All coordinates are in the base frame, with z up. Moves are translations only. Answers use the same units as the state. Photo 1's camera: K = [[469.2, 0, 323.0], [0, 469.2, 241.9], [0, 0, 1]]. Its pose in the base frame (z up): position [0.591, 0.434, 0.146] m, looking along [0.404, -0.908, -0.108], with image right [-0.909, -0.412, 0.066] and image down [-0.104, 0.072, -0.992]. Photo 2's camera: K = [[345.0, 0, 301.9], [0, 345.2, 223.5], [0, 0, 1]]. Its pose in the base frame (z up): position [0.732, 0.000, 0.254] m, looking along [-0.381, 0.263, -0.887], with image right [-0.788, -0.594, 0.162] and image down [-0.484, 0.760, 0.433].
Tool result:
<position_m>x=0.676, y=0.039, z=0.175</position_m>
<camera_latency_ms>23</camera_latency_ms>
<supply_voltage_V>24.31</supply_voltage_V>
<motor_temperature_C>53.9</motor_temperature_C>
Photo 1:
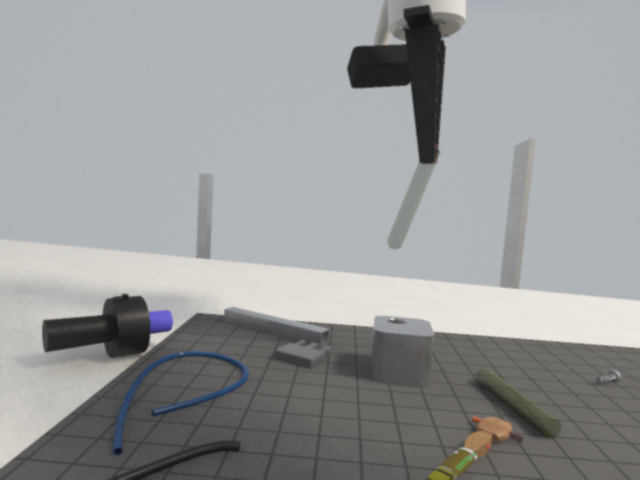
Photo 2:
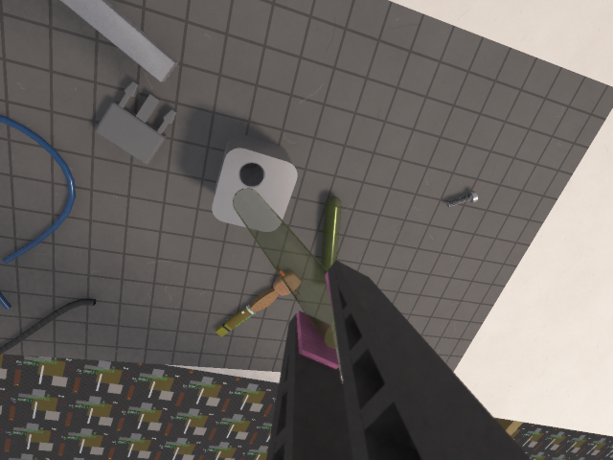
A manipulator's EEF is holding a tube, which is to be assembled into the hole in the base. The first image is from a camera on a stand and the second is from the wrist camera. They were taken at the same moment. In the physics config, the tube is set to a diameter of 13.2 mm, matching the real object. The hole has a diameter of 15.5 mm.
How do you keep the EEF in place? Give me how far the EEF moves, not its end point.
x=0.000, y=0.000, z=0.000
